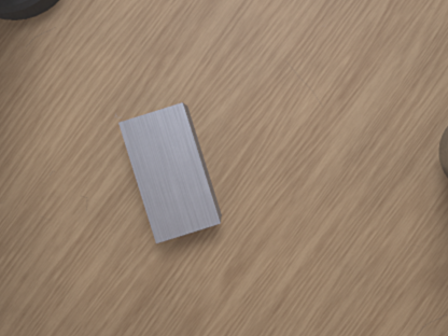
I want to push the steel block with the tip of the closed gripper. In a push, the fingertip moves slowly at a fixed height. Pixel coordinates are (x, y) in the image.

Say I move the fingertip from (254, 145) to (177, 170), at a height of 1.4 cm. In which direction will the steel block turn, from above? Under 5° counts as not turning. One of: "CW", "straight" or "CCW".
straight
